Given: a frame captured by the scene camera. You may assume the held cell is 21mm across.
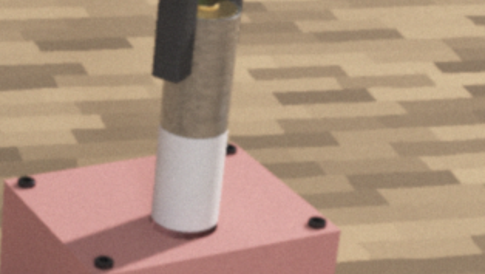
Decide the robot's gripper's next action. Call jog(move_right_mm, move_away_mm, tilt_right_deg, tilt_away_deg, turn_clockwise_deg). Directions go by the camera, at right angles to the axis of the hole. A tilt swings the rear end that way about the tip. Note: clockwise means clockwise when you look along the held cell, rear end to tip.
jog(0.0, 0.0, 0, 0, 0)
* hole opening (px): [183, 223]
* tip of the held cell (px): [184, 216]
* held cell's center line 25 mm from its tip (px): [191, 144]
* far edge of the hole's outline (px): [185, 207]
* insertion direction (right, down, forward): [-0.06, 0.88, 0.47]
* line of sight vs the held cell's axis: 62 degrees
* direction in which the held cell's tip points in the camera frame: [-0.06, 0.88, 0.47]
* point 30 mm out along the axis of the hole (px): [192, 136]
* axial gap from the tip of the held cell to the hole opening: 2.3 mm
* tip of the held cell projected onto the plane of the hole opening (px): [183, 223]
